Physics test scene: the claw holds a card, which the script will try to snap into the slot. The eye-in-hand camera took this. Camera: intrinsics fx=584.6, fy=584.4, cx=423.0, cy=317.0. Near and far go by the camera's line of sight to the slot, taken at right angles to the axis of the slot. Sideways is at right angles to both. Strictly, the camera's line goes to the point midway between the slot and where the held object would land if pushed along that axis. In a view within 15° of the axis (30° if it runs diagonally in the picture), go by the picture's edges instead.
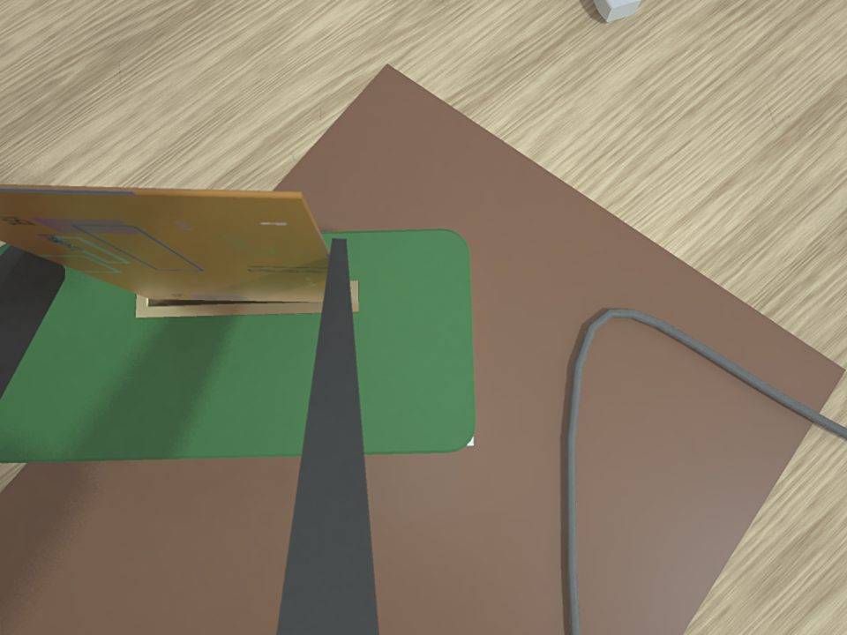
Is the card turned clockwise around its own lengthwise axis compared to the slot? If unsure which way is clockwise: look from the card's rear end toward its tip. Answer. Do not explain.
yes

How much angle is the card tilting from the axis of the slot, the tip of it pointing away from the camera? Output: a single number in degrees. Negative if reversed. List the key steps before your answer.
If it were straight, the card would be seen about 20° from end-on
It's seen about 16° from end-on
Its rear end leans 20 - 16 = 4° nearer to the camera, so its tip points further from the camera
Answer: 4

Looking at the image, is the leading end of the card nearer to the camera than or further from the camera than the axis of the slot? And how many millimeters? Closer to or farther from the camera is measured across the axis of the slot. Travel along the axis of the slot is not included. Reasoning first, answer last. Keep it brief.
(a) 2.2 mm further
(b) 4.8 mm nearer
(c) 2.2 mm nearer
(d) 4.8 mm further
Tip at (251, 299), slot at (247, 299)
Gap along the axis ≈ 3.0 mm
Pushed straight in, it lands at (254, 301)
Its miss has a component of 7.9 px nearer to the camera
Scale that way ≈ 3.53 px/mm
Offset = 7.9 / 3.53 = 2.2 mm
Answer: c

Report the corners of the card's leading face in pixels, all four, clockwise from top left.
(155, 296), (346, 299), (346, 302), (155, 299)

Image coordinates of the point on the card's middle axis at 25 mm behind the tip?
(225, 281)

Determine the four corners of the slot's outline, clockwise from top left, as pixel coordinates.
(147, 297), (347, 291), (347, 300), (147, 306)

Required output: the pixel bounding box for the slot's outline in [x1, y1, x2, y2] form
[147, 291, 347, 306]

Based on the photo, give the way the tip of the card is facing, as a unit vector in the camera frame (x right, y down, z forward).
[-0.05, 0.13, 0.99]

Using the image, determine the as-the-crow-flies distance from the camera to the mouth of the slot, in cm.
16.9 cm

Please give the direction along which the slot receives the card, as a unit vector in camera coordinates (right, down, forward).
[0.02, 0.13, 0.99]

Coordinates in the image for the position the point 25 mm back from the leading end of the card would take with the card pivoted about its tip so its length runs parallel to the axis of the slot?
(218, 281)
